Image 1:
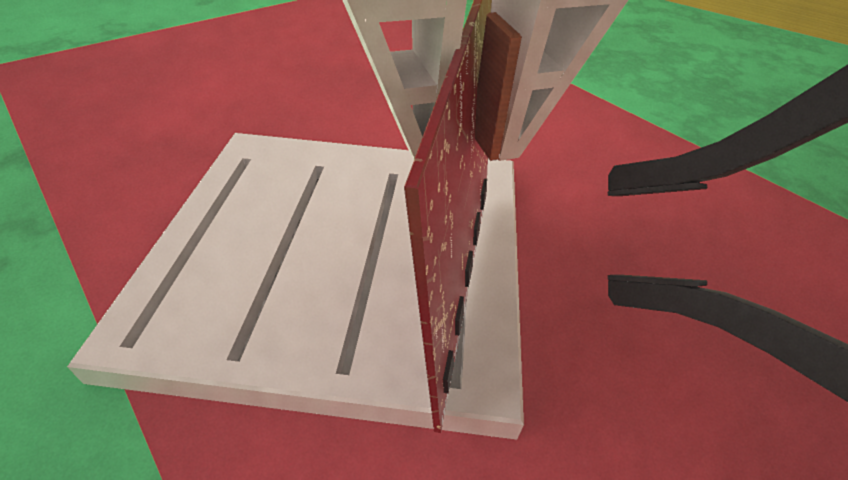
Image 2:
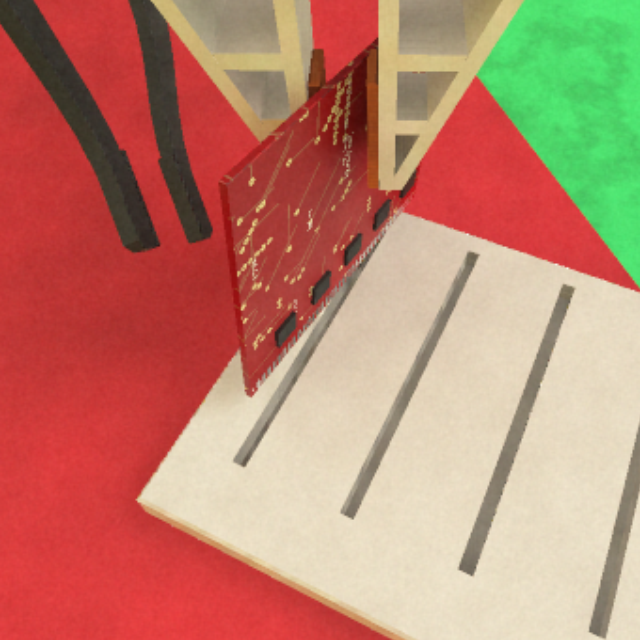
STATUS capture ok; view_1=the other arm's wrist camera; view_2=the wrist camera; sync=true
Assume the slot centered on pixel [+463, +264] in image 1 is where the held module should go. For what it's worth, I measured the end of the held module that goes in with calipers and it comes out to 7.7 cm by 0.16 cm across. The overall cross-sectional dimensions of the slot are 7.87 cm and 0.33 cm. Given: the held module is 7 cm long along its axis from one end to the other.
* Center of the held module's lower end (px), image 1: [465, 291]
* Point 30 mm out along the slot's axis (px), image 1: [475, 184]
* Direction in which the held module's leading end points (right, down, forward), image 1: [0.06, 0.68, 0.73]
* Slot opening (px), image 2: [321, 327]
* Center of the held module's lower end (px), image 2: [339, 284]
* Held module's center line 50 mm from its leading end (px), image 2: [354, 140]
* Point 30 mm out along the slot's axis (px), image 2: [311, 254]
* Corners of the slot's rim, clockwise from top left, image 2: [380, 220], [390, 223], [244, 467], [232, 461]
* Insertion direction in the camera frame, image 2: [0.00, 0.59, 0.80]
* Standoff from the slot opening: 2.8 mm
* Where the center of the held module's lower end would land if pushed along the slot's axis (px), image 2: [340, 290]
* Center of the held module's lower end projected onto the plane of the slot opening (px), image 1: [464, 298]
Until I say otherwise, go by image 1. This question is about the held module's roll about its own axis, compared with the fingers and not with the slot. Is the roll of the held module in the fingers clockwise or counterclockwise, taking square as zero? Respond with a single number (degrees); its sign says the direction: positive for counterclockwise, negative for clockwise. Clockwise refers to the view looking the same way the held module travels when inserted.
-30
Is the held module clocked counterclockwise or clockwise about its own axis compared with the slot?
Clockwise
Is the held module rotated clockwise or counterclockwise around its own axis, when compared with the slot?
Clockwise
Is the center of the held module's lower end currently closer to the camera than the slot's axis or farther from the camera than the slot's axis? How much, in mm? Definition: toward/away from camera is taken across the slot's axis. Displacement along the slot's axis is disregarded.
Closer, 12.3 mm
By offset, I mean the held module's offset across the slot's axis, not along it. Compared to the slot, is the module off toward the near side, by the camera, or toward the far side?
Toward the near side, 12.3 mm.
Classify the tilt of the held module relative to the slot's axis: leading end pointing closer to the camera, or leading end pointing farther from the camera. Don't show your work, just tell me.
Farther
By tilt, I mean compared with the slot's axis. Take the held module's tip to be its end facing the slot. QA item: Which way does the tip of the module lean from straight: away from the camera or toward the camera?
The tip leans 2° away from the camera.
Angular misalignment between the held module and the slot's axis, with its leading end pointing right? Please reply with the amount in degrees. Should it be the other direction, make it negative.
+6
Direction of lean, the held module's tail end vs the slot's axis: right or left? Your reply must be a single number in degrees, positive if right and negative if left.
-6
